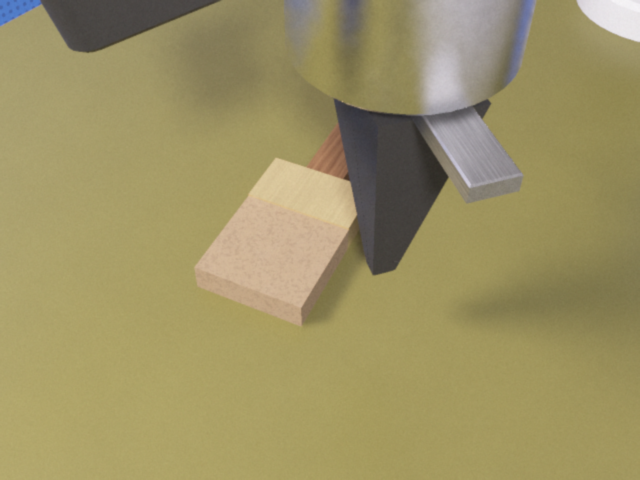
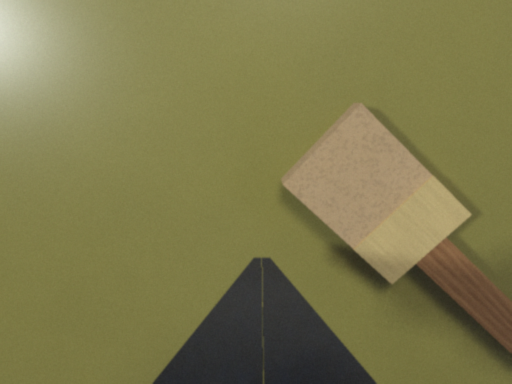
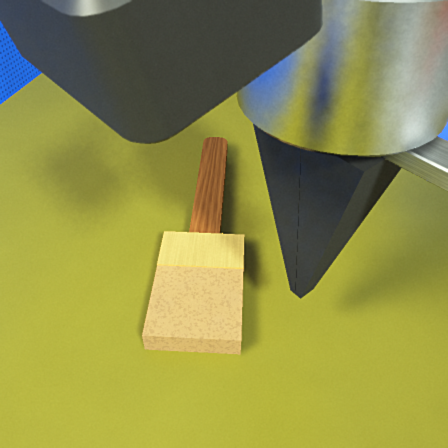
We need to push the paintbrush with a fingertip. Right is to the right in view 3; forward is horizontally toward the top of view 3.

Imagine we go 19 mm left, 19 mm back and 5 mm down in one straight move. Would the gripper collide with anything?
No.
